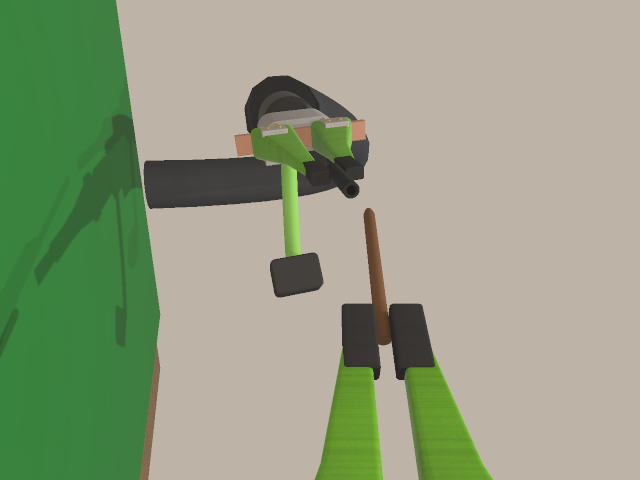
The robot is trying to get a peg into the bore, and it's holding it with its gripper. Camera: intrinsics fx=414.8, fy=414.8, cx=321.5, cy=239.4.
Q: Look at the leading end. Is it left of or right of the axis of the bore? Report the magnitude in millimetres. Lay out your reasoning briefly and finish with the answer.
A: Leading end at (368,210), bore at (351,190)
Gap along the axis ≈ 22.7 mm
Pushed straight in, it lands at (352,193)
Its miss has a component of 1.1 px right
Scale that way ≈ 2.03 px/mm
Offset = 1.1 / 2.03 = 0.5 mm
So: 0.5 mm right
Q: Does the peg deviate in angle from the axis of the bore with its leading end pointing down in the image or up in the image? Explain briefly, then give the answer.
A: Leading end at (368,210)
50 mm back along its center line: (379,300)
If it were straight, that would be at (420,267)
The difference has a component of 33.9 px down in the image
At about 2.61 px/mm, that's 33.9 / 2.61 = 13.0 mm
Its tail end leans asin(13.0 / 50) = 15° that way, so its leading end points up in the image
So: Up
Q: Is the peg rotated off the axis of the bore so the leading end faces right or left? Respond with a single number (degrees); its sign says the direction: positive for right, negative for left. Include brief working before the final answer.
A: Leading end at (368,210)
50 mm back along its center line: (379,300)
If it were straight, that would be at (420,267)
The difference has a component of 34.8 px left
At about 2.87 px/mm, that's 34.8 / 2.87 = 12.1 mm
Its tail end leans asin(12.1 / 50) = 14° that way, so its leading end points right
So: +14
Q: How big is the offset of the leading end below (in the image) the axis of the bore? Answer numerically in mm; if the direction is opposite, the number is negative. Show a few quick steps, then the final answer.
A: Leading end at (368,210), bore at (351,190)
Gap along the axis ≈ 22.7 mm
Pushed straight in, it lands at (352,193)
Its miss has a component of 2.7 px down in the image
Scale that way ≈ 2.01 px/mm
Offset = 2.7 / 2.01 = 1.3 mm
So: +1.3
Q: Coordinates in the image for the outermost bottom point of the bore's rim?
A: (351,195)
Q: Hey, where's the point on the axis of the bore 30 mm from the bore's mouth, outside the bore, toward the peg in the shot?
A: (373,214)
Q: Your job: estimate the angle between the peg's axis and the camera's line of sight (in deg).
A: 37
